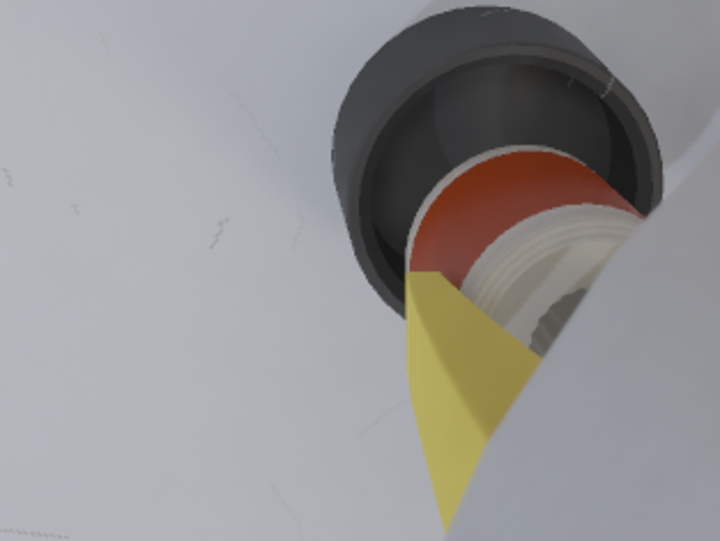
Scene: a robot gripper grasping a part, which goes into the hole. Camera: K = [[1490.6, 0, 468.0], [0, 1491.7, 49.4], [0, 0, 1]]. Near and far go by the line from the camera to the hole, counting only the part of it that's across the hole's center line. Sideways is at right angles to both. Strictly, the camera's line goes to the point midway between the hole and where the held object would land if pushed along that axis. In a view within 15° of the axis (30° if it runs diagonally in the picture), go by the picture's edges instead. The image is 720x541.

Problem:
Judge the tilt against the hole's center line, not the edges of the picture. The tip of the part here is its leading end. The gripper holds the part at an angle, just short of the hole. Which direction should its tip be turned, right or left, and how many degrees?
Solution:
Right, 4.5 degrees
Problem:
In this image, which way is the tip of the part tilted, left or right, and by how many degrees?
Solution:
Left, 4.5 degrees
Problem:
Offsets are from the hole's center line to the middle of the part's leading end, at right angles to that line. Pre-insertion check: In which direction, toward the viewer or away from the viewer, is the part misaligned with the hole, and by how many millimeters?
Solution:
Away from the viewer, 5.1 mm
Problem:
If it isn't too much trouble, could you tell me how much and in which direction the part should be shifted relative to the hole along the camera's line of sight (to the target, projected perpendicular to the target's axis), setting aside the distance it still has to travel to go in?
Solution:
5.1 mm toward the camera
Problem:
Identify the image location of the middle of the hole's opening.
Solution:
(508, 199)
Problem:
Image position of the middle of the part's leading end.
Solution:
(511, 247)
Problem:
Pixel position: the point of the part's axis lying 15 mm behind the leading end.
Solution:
(546, 291)
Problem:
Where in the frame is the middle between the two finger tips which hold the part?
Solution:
(559, 313)
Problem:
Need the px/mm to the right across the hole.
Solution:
7.8
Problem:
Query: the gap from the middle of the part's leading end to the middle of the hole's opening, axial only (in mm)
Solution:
2.1
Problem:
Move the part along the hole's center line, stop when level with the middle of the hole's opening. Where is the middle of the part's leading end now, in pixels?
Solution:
(507, 240)
